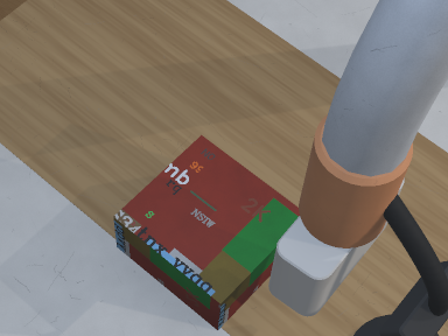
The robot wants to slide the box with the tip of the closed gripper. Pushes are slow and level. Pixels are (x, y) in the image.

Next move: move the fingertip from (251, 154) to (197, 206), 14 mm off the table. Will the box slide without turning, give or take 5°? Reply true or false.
false
